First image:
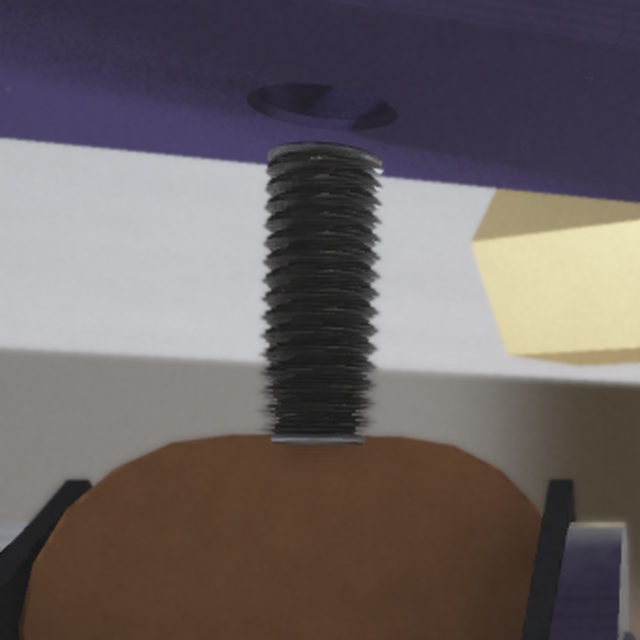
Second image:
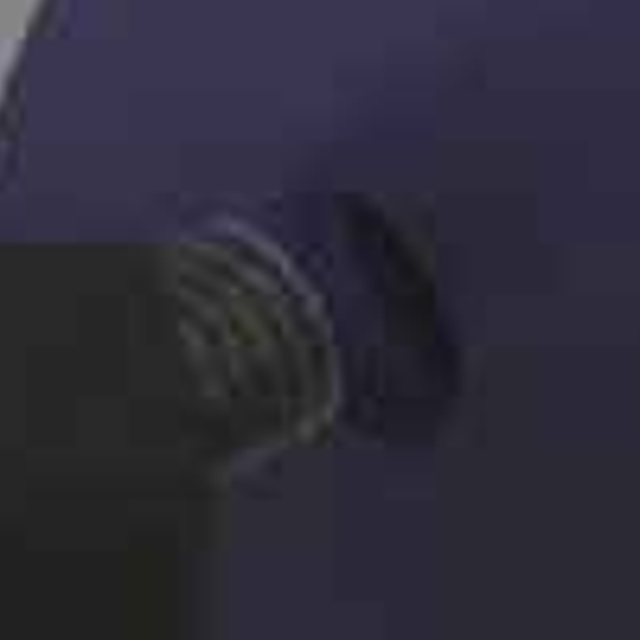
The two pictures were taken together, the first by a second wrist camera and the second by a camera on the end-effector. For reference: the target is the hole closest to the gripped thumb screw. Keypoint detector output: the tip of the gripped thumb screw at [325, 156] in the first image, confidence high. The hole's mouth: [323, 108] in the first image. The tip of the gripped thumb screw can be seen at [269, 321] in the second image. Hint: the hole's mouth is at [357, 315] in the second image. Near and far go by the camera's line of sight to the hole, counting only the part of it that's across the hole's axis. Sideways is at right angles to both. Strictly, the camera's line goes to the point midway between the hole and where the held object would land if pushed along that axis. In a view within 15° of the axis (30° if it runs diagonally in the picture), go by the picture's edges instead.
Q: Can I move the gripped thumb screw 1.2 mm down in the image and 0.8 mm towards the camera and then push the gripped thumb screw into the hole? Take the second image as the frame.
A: Yes. It's already straight, so go ahead.
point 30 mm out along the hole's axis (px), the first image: [302, 547]
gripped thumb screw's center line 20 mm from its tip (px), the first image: [317, 442]
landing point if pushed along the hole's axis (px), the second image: [328, 288]
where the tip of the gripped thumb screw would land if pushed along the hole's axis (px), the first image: [327, 114]
